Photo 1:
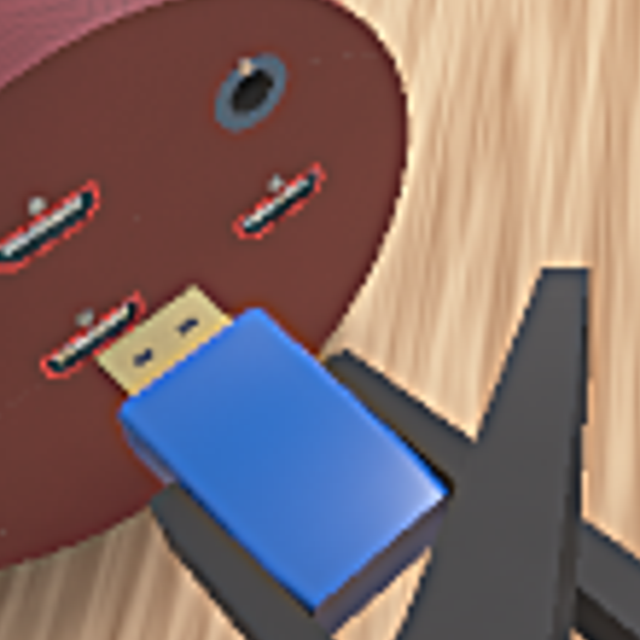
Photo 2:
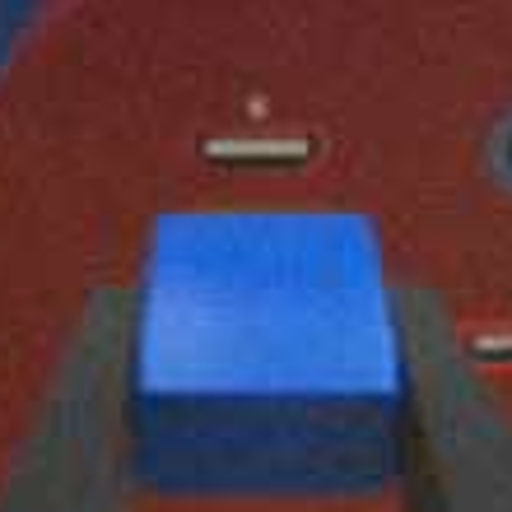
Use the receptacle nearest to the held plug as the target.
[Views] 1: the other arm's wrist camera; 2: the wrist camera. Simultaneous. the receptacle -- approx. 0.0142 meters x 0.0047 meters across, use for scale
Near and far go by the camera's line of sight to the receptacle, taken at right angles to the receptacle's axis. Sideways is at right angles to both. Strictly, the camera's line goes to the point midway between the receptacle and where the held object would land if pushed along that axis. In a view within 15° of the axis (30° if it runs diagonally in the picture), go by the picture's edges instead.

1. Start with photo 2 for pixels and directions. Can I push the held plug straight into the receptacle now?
Yes. It's lined up and straight, so guide it straight in.

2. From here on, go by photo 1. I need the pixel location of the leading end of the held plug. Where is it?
(148,330)

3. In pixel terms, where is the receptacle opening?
(46,230)

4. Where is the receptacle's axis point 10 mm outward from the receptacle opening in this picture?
(92,275)

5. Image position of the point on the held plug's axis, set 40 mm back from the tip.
(366,546)

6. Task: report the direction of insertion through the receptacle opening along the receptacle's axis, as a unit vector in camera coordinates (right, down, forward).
[-0.73, -0.52, 0.44]

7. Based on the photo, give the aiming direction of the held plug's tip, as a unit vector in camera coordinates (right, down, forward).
[-0.73, -0.52, 0.45]

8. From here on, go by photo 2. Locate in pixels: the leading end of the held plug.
(259,221)

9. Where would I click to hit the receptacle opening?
(256,150)

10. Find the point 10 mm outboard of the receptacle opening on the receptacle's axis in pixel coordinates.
(258,180)

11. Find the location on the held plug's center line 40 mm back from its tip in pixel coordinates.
(265,420)

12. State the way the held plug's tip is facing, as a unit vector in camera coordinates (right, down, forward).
[0.01, -0.32, 0.95]

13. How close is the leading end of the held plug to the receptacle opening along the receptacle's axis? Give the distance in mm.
21.6 mm

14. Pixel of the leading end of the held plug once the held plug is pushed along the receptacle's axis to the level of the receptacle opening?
(256,150)

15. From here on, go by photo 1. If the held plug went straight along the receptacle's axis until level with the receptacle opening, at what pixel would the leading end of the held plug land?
(46,230)
